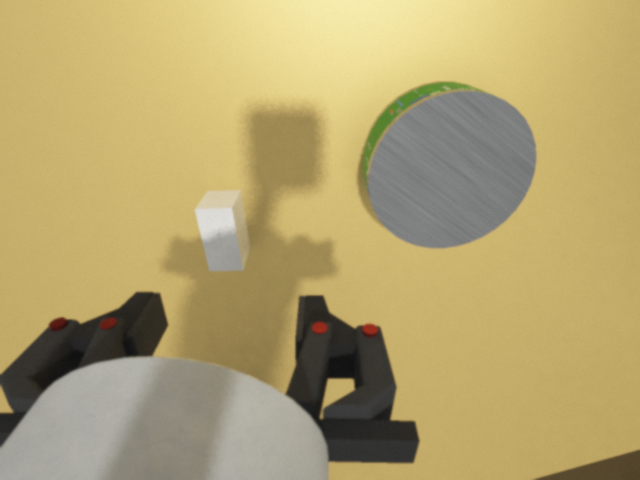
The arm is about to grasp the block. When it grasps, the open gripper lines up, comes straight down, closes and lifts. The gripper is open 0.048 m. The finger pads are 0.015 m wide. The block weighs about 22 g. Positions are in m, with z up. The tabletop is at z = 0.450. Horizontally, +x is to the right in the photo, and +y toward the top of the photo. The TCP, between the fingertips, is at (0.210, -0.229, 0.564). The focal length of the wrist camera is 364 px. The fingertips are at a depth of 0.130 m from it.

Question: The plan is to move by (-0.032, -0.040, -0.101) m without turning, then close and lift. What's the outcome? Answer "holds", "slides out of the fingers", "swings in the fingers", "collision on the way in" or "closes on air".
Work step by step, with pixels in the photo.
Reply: Open fingertips: (187, 252) and (260, 253)
Their height above the table: 0.013 m
Way in: clear.
The fingers overlap it by 0.013 m from their tips.
Width at the pads: 0.020 m
Once gripped, the pads press on it head-on.
Weight: about 22 g
Center of mass: (225, 230), 0.017 m horizontally from the middle of where it's gripped
The pads can hold that.
Answer: holds

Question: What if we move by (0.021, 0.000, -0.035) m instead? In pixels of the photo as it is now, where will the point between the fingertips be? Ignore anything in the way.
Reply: (297, 256)

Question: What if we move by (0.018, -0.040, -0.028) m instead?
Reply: (292, 335)

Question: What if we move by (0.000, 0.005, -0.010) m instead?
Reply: (236, 281)

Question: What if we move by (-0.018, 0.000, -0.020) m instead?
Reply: (197, 276)
